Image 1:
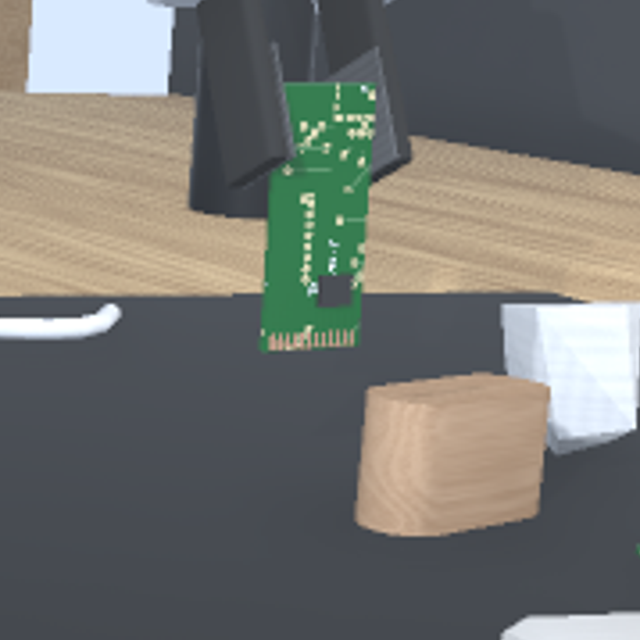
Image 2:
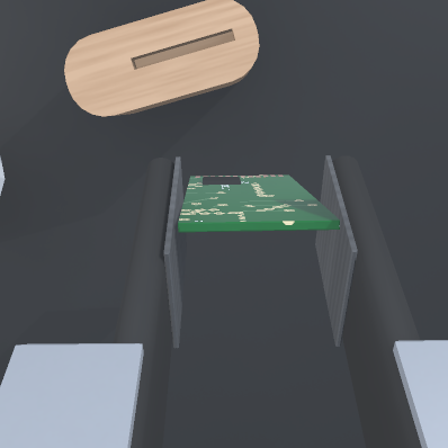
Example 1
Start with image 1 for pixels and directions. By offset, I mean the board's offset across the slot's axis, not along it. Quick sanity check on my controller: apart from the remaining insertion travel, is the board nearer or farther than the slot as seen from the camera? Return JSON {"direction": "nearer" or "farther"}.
{"direction": "farther"}
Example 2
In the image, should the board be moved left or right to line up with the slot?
Right
